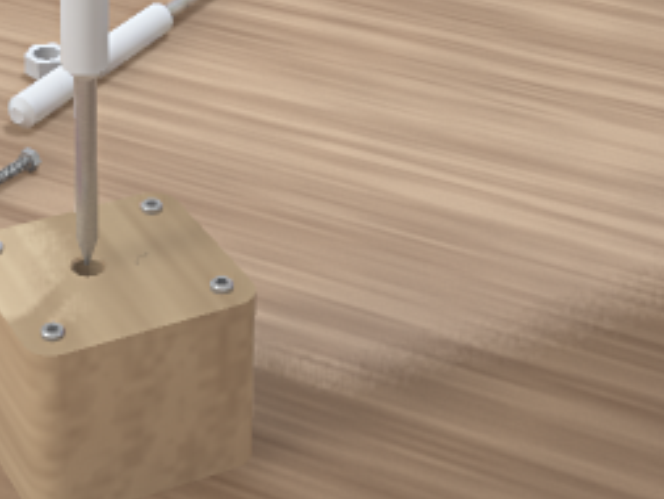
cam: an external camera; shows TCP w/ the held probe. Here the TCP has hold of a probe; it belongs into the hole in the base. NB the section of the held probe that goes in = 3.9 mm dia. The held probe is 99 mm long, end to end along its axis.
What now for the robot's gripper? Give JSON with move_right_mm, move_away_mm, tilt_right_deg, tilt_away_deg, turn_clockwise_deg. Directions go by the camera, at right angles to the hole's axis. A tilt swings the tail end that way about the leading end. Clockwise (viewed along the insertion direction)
{"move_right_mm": 0.1, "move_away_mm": -0.1, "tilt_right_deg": 0, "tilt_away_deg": 0, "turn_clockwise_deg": 0}
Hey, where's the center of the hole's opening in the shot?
(88, 265)
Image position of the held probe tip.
(87, 264)
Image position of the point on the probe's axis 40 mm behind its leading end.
(85, 59)
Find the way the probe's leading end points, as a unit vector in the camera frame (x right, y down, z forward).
[0.02, 0.91, 0.41]
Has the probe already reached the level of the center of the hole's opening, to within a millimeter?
Yes
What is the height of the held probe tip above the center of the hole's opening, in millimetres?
0.2 mm
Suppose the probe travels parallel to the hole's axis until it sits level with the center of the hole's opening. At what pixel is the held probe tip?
(87, 265)
